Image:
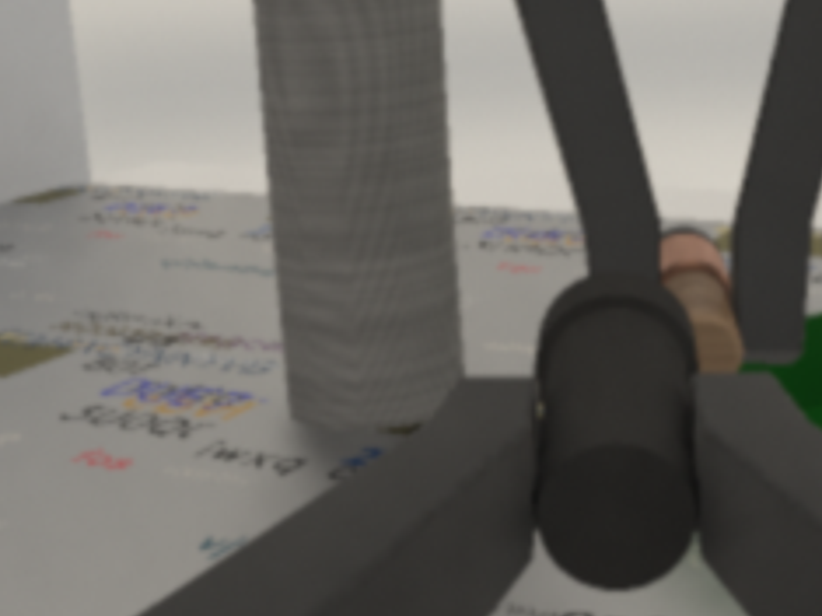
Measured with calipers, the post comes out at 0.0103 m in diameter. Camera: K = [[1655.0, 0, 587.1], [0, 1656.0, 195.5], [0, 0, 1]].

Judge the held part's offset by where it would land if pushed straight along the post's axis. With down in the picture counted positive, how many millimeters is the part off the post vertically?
-2.6 mm
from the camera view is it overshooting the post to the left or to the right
to the left
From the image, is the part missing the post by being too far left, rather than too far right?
Yes
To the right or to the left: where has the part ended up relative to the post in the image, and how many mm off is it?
To the left, 11.4 mm
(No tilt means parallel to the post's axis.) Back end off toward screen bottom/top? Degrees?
Toward screen bottom, 5°
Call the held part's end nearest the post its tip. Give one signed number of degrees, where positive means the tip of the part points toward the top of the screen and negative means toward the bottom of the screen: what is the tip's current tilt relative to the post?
5
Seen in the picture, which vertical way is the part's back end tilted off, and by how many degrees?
Down, 5°
